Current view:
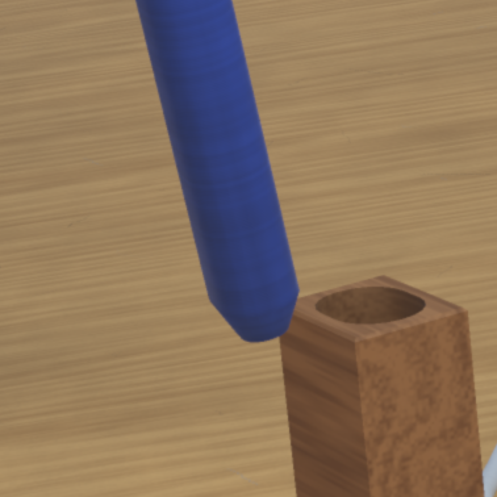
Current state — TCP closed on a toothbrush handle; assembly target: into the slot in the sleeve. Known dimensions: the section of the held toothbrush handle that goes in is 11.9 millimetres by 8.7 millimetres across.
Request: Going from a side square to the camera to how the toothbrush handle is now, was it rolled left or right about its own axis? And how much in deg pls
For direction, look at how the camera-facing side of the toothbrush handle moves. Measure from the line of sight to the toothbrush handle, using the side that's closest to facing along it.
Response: Right, 13 deg
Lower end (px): [261, 327]
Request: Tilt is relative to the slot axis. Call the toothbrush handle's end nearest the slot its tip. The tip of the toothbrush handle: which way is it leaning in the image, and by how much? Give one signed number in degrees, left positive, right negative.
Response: -6°
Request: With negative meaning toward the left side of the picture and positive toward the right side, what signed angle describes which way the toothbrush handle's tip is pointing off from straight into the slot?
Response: +6°
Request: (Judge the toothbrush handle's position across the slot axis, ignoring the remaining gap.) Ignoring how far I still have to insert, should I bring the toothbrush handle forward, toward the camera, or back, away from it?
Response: I should bring it back.
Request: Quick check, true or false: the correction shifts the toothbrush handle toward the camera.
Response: False
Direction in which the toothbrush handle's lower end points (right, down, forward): [0.21, 0.91, 0.36]
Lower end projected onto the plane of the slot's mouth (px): [266, 373]
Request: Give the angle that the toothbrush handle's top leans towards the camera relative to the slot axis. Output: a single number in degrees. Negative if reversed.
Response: 6
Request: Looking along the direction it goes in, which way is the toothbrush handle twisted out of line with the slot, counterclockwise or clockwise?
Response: It's twisted 11° clockwise out of line.
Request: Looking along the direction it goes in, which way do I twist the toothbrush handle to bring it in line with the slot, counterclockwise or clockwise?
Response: Twist it 11° counterclockwise.
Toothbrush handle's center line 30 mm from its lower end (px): [198, 63]
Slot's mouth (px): [370, 305]
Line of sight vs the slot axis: 72 deg
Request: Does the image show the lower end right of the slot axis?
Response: No
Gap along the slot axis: 5 mm
